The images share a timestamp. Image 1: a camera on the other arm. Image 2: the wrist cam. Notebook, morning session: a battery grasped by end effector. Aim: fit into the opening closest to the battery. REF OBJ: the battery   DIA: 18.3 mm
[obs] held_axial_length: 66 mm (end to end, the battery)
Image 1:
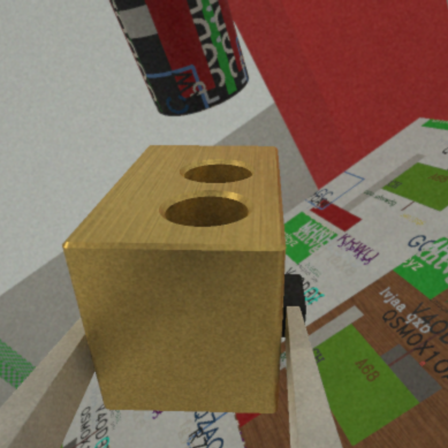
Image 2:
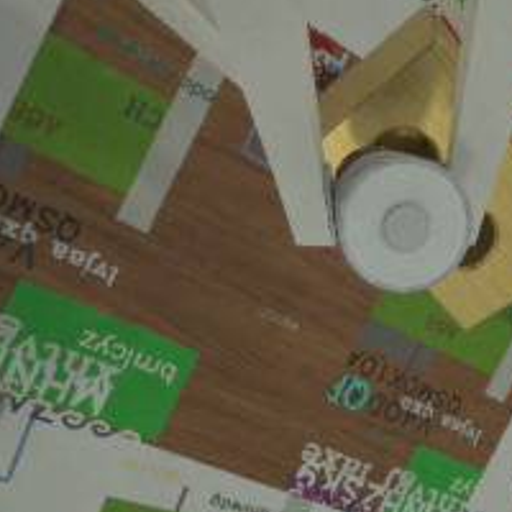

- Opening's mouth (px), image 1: (206, 206)
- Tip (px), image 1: (203, 94)
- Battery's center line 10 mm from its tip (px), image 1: (182, 37)
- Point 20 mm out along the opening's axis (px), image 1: (201, 119)
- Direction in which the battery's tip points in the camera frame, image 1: [0.27, 0.70, 0.66]
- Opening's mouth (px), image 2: (401, 168)
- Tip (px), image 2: (372, 187)
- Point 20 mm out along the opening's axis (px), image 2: (403, 199)
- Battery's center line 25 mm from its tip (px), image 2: (381, 197)
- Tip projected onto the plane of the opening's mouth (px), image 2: (374, 146)
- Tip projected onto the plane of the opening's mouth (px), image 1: (210, 223)
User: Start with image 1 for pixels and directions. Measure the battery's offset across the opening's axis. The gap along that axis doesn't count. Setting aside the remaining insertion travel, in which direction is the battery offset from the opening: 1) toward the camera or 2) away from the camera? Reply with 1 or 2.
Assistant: 1
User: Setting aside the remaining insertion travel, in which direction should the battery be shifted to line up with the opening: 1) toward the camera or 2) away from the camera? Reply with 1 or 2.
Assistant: 2
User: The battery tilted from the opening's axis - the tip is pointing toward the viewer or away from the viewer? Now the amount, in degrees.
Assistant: 9° away
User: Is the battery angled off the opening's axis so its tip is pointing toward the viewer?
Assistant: No
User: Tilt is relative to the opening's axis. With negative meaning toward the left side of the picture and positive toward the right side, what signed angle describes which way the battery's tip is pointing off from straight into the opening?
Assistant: +17°
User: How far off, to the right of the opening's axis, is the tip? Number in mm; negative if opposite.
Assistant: 0.6
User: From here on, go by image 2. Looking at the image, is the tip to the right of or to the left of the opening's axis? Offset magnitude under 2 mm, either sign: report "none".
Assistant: Left
